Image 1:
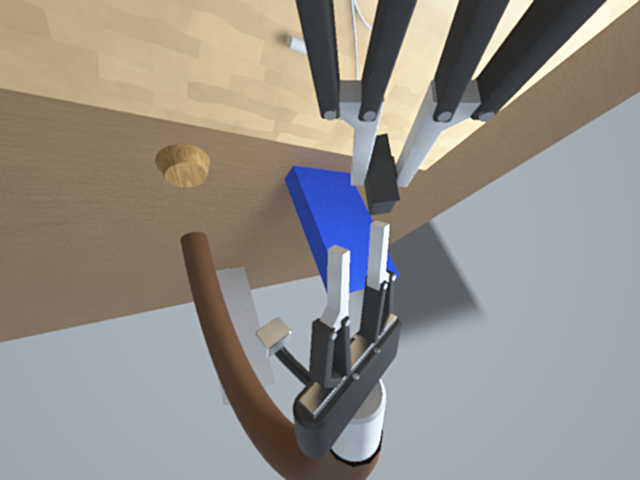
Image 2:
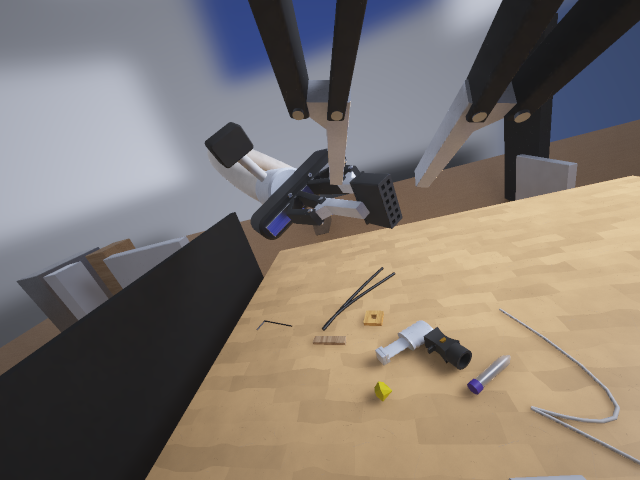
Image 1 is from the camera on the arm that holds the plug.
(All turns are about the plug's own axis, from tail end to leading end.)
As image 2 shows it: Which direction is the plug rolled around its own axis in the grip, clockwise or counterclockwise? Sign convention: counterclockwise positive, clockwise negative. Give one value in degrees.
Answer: -10

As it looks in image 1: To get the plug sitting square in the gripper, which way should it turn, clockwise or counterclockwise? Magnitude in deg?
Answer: 10° clockwise

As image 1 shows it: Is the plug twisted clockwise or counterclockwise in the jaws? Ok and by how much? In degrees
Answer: 10° counterclockwise

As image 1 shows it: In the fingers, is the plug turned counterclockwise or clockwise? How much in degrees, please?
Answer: 10° counterclockwise
